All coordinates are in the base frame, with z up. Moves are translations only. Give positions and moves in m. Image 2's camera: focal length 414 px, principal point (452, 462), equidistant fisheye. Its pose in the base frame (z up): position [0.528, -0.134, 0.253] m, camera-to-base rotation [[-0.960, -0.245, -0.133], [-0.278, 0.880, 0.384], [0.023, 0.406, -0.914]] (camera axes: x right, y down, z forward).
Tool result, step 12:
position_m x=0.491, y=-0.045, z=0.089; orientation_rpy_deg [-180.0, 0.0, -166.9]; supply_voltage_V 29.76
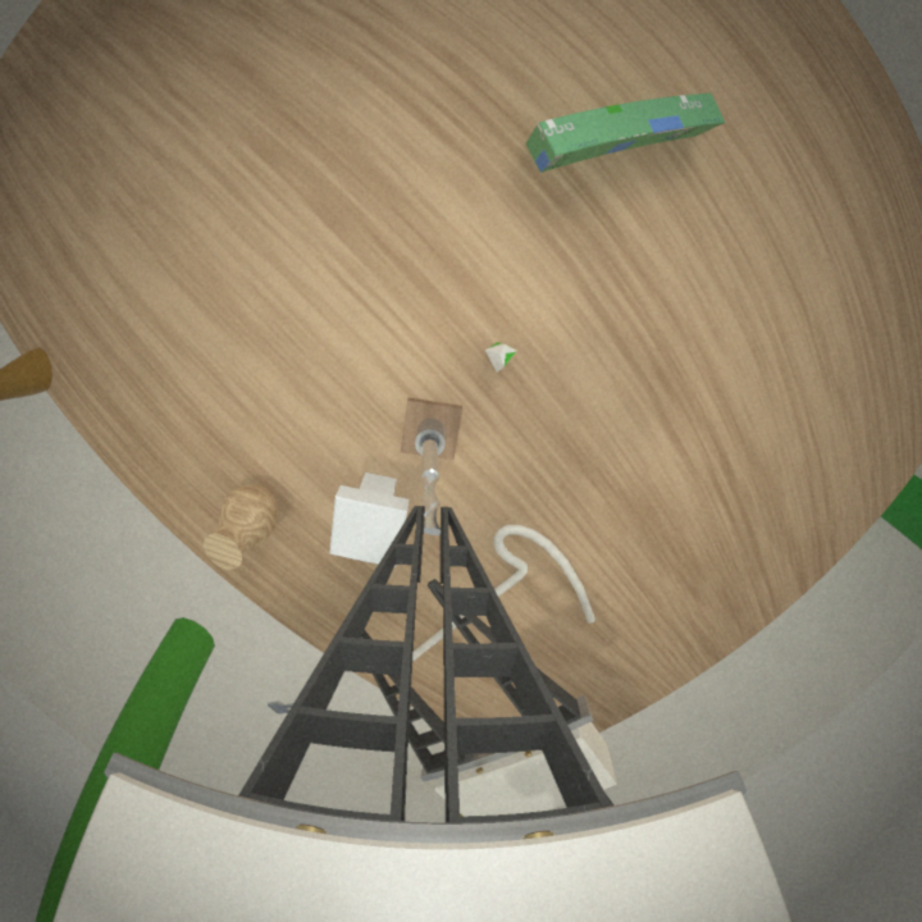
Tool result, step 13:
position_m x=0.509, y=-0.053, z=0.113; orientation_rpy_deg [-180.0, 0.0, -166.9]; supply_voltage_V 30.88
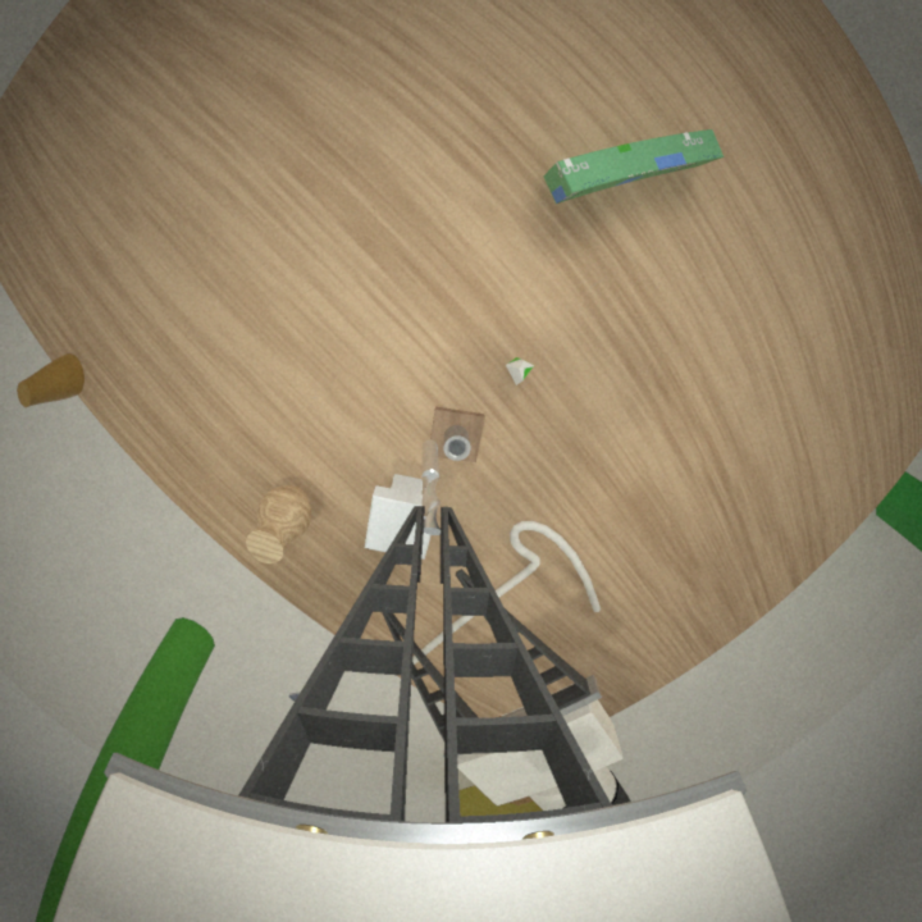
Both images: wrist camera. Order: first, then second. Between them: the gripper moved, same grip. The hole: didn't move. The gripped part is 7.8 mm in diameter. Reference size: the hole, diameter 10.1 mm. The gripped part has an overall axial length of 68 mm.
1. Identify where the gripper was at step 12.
x=0.491, y=-0.045, z=0.089
